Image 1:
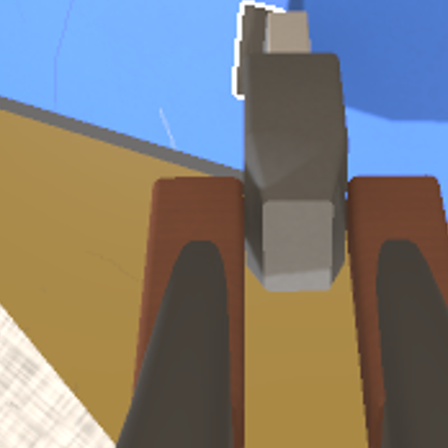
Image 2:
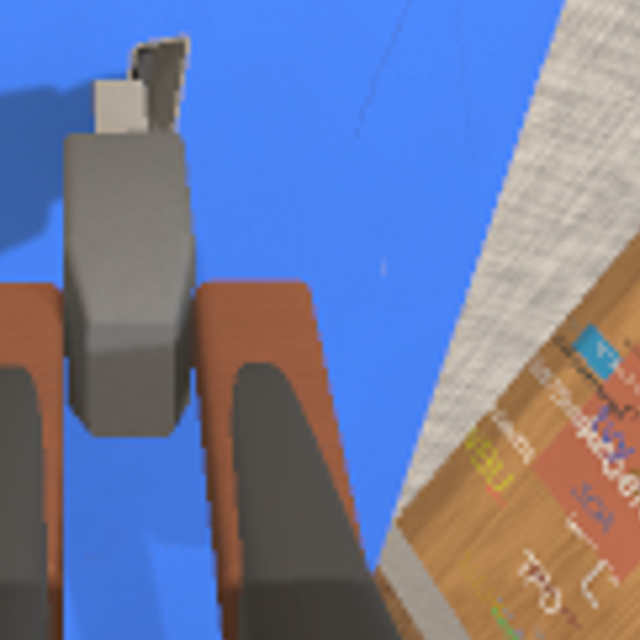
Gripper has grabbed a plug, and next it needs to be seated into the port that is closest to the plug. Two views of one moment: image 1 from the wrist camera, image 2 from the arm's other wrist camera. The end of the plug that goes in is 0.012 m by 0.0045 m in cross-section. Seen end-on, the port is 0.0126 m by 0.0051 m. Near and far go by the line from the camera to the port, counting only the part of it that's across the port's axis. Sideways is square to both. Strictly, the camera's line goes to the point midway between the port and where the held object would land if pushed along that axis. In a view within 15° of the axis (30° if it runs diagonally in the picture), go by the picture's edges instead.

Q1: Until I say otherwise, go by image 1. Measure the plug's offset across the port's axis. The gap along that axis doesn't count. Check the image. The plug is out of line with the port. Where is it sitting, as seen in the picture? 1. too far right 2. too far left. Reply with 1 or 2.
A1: 1

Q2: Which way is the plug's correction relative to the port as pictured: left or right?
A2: Left

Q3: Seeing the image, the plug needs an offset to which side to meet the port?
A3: The left

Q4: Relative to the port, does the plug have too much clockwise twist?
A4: No.

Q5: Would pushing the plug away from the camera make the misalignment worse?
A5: No

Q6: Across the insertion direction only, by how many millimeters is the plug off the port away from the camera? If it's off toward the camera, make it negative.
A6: -4 mm

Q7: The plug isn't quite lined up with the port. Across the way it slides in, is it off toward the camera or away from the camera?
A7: toward

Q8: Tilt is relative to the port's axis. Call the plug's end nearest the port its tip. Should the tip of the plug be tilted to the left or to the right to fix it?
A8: The tip should be tilted to the right.

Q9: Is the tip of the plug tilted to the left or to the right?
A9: The tip is tilted to the left.
